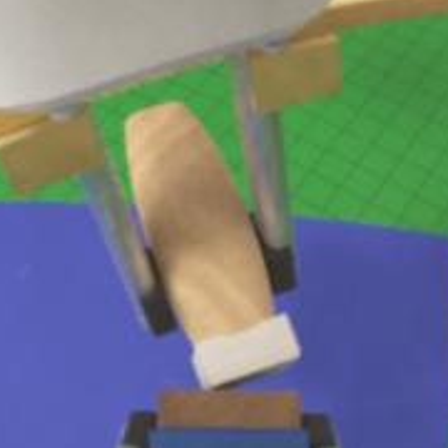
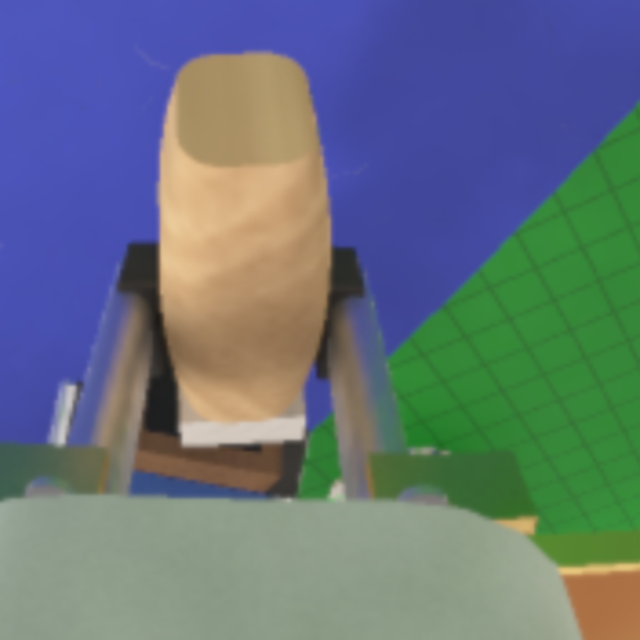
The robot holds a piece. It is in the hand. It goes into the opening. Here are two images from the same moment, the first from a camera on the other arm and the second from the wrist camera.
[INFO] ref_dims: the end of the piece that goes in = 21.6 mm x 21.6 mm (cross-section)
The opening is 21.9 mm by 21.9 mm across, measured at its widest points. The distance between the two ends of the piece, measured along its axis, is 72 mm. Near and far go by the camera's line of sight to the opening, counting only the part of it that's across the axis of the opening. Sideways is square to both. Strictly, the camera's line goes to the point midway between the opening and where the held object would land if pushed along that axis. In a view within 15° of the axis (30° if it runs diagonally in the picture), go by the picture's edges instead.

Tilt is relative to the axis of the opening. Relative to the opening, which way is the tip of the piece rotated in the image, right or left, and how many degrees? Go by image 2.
Right, 17 degrees
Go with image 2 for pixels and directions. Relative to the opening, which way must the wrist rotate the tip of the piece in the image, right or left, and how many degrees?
Left, 17 degrees
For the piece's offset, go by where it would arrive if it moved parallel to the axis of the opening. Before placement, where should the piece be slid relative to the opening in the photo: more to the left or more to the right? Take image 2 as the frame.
It should be slid more to the left.
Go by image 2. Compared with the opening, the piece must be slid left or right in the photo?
Left
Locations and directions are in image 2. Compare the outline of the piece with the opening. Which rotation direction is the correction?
Clockwise
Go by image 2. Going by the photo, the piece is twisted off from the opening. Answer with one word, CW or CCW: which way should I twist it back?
CW
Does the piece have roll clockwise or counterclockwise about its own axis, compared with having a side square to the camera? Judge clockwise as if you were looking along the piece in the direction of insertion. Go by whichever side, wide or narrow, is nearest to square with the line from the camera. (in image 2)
counterclockwise
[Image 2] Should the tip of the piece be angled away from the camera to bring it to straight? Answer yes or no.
no
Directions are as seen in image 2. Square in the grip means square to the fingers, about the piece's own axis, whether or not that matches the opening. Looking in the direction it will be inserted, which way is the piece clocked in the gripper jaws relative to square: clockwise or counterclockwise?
Counterclockwise
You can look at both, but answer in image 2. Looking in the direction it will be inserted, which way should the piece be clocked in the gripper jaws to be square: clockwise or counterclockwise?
Clockwise
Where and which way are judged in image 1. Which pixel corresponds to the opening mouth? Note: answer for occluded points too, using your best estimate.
(229, 398)
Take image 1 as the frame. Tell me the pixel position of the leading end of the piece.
(250, 377)
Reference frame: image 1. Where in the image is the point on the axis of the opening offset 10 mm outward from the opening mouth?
(230, 357)
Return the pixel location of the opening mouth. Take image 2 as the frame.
(205, 388)
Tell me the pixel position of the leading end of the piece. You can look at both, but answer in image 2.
(238, 393)
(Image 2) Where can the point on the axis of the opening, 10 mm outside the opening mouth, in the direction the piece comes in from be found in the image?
(223, 362)
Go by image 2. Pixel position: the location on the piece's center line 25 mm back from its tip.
(240, 319)
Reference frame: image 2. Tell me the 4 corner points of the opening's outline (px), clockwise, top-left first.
(153, 328), (258, 352), (258, 450), (146, 428)
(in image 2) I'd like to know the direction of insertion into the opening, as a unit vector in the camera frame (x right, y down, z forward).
[-0.35, 0.56, 0.75]
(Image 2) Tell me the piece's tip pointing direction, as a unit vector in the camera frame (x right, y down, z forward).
[0.00, 0.59, 0.81]
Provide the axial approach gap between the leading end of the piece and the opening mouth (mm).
5
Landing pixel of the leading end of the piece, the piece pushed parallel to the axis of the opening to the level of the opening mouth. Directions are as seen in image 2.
(229, 405)
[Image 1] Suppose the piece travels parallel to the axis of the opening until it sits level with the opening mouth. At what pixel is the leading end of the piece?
(250, 397)
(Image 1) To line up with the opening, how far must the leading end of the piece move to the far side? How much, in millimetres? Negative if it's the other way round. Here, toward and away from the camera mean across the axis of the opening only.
2
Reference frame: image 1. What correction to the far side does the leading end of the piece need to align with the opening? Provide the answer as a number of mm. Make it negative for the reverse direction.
2
